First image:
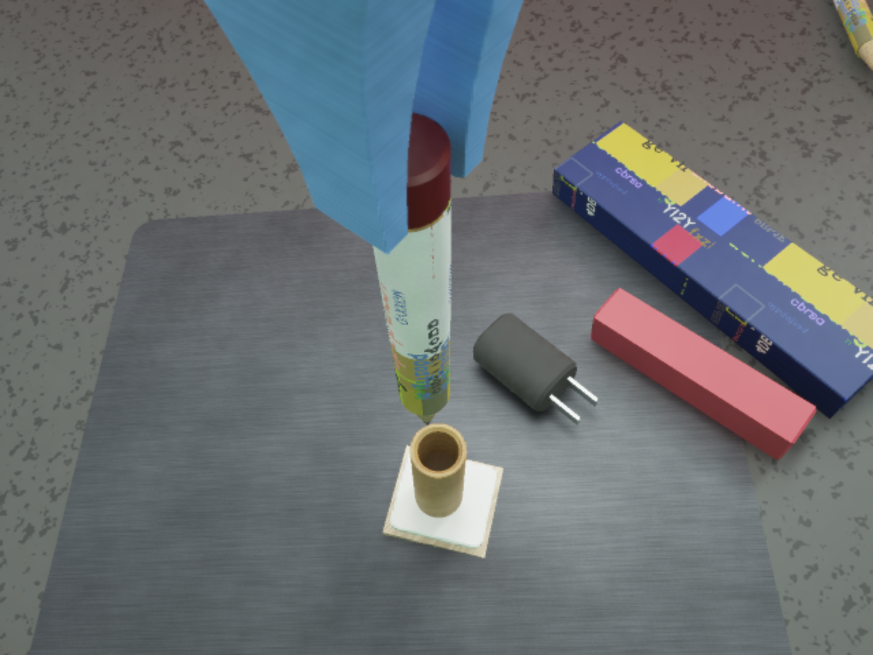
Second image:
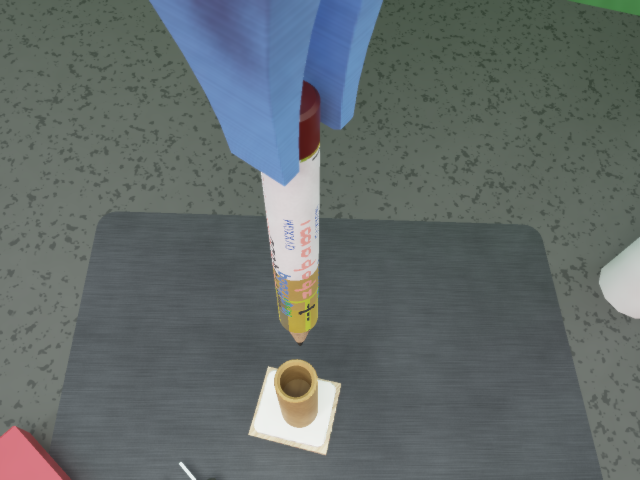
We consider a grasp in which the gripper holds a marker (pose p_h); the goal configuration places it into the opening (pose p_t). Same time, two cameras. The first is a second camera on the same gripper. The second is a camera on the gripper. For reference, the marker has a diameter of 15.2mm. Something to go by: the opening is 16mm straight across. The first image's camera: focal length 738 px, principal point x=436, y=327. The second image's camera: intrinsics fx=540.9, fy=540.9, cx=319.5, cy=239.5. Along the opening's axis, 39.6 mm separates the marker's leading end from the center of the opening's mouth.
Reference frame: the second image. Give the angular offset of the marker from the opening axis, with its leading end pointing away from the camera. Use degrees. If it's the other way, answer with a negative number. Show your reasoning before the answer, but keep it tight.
If it were straight, the marker would be seen about 20° from end-on
It's seen about 23° from end-on
Its back end leans 23 - 20 = 3° farther from the camera, so its leading end points closer to the camera
Final answer: -3
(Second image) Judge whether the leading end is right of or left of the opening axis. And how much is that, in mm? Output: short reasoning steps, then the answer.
Leading end at x=300, y=344, opening at x=295, y=380
Gap along the axis ≈ 39.6 mm
Pushed straight in, it lands at x=302, y=371
Its miss has a component of 8.1 px right
Scale that way ≈ 2.02 px/mm
Offset = 8.1 / 2.02 = 4.0 mm
Final answer: right, 4.0 mm
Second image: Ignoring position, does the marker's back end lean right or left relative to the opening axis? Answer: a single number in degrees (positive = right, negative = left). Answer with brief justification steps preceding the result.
Leading end at x=300, y=344
50 mm back along its center line: x=297, y=289
If it were straight, that would be at x=295, y=296
The difference has a component of 2.2 px right
At about 2.8 px/mm, that's 2.2 / 2.8 = 0.8 mm
Its back end leans asin(0.8 / 50) = 1° that way, so its leading end points left
Final answer: 1
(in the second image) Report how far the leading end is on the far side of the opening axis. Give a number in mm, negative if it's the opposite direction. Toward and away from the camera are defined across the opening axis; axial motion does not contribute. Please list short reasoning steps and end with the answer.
The second image: leading end at x=300, y=344, opening at x=295, y=380
The first image: leading end at x=427, y=422, opening at x=438, y=449
Let g be the gap along the axis, d the offset away from the second image's camera, and s the offset to the right in the second image
s ≈ 4.0 mm
In the second image it looks 14.8 mm out along the axis: 0.28 g + 0.96 d - 0.02 s = 14.8
In the first image it looks 8.9 mm out along the axis: 0.33 g - 0.94 d - 0.1 s = 8.9
Solving: g = 39.5 mm, d = 4.0 mm
Final answer: 4.0
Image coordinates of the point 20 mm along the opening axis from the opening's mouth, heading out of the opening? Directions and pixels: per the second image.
x=294, y=368
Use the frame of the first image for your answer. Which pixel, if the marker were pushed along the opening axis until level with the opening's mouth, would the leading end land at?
x=429, y=461
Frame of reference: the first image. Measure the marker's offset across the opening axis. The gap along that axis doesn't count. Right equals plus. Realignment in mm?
3.6 mm
